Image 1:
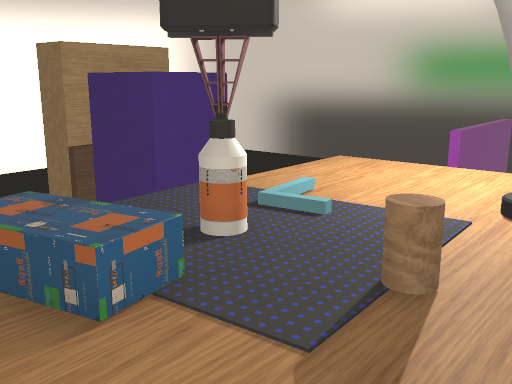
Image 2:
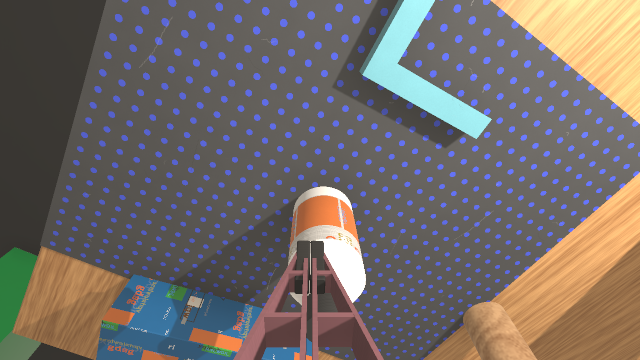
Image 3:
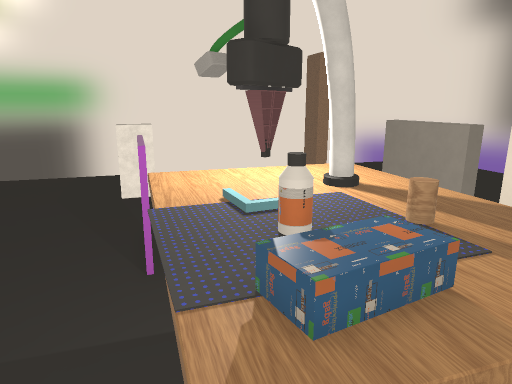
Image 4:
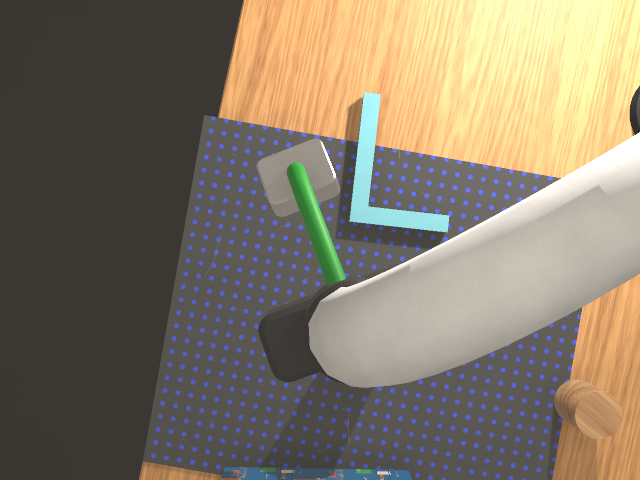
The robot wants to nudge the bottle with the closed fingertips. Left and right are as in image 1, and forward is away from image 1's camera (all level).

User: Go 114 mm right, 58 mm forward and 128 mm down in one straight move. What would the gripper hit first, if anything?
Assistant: The L-shaped part
